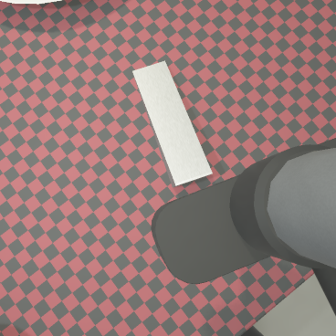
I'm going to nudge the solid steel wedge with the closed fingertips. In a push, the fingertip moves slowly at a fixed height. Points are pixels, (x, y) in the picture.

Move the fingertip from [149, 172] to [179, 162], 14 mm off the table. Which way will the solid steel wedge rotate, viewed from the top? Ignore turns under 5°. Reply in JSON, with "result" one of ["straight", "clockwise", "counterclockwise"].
{"result": "counterclockwise"}
